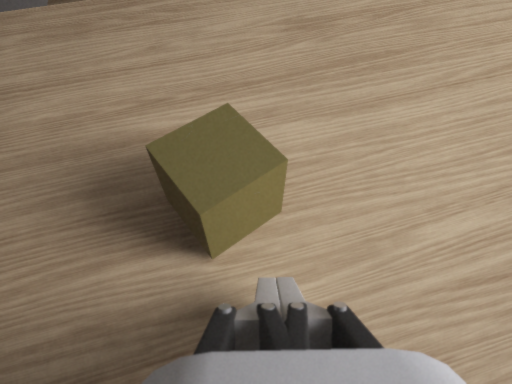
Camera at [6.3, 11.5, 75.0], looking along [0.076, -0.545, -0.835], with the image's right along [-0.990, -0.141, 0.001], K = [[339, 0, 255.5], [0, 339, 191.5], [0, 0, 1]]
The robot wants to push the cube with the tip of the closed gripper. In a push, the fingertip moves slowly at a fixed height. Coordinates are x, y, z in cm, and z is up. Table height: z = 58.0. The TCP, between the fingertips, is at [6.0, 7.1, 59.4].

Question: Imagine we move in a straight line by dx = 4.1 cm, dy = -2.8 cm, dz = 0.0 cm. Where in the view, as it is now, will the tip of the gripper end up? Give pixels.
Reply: [201, 233]

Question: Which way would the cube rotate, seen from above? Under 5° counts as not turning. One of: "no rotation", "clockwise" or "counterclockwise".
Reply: clockwise
